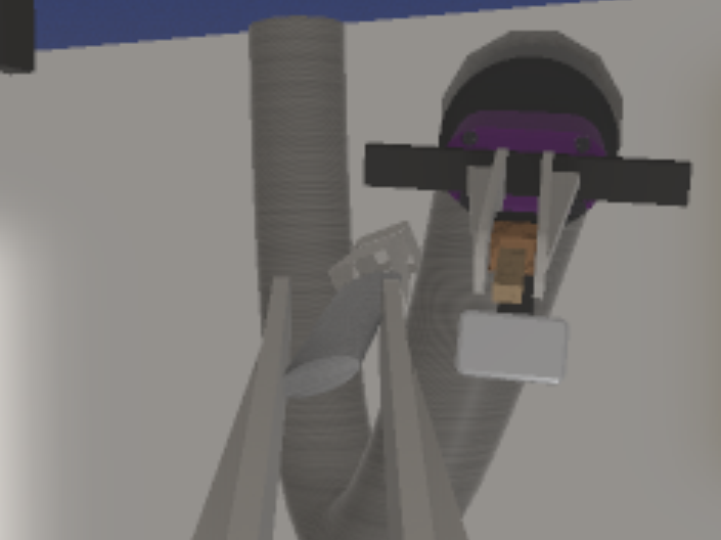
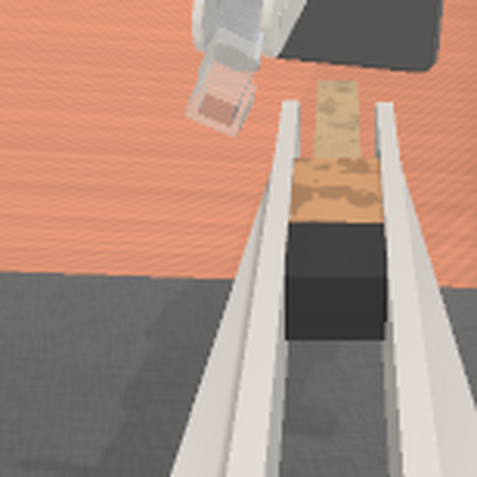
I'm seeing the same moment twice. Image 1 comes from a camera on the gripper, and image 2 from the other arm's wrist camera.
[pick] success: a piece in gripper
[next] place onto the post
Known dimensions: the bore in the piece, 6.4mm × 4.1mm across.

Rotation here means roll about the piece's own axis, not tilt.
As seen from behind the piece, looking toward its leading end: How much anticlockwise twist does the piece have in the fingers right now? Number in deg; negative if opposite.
+24

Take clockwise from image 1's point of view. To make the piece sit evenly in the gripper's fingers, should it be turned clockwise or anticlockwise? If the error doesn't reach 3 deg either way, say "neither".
Clockwise
